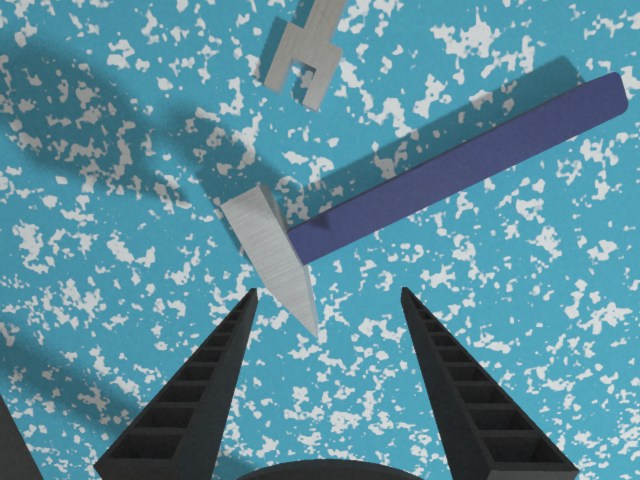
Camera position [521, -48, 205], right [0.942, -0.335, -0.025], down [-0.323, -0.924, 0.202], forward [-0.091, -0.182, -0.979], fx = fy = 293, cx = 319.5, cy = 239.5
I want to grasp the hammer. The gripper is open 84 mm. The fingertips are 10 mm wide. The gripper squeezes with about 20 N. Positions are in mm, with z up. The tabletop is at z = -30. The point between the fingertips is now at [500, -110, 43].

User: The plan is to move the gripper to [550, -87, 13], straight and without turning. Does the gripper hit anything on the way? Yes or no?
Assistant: No
